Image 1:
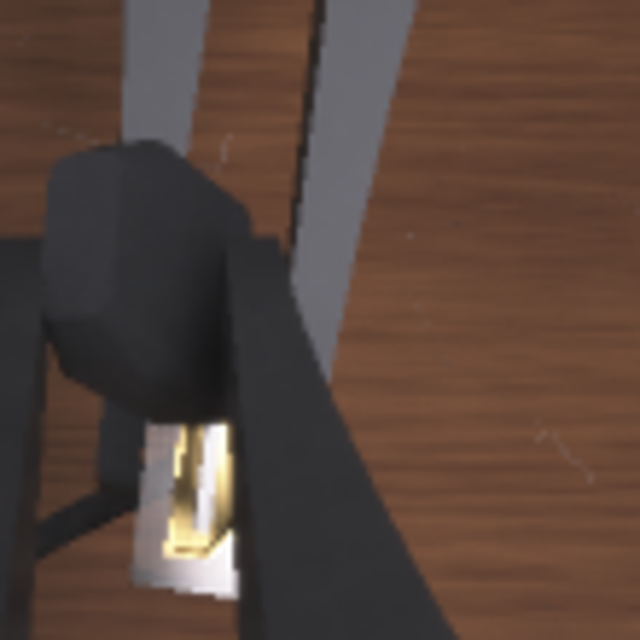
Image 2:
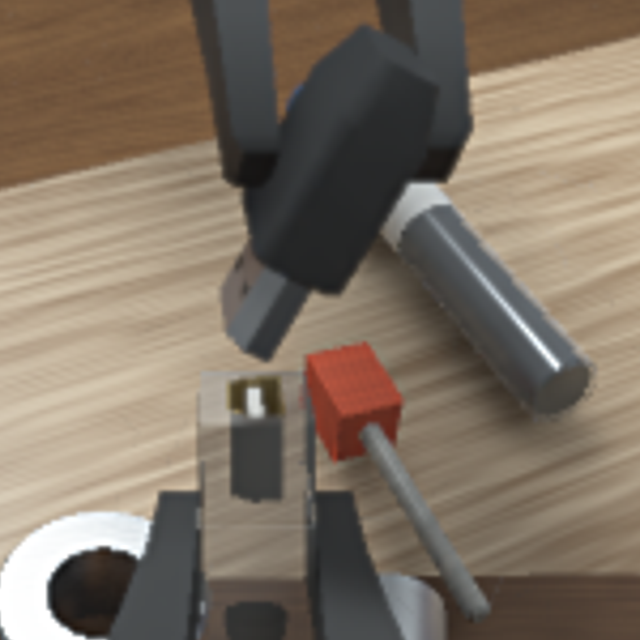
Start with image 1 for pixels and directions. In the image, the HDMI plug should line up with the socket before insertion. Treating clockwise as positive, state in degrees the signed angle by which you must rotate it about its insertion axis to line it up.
+7°
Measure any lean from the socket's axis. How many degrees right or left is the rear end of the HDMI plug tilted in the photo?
27° left.
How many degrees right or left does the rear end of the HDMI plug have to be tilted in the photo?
27° right.
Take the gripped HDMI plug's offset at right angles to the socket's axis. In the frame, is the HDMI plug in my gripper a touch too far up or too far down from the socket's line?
up
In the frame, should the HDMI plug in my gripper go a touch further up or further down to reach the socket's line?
down
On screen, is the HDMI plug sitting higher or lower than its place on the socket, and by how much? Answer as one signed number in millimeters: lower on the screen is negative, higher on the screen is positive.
+10.5 mm
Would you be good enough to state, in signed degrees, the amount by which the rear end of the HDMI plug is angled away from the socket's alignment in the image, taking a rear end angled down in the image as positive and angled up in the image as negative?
-13°
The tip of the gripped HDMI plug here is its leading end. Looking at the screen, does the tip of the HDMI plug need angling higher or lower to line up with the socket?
Higher
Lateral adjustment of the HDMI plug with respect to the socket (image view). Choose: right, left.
Left
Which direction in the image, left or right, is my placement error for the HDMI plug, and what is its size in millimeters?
Right, 2.8 mm
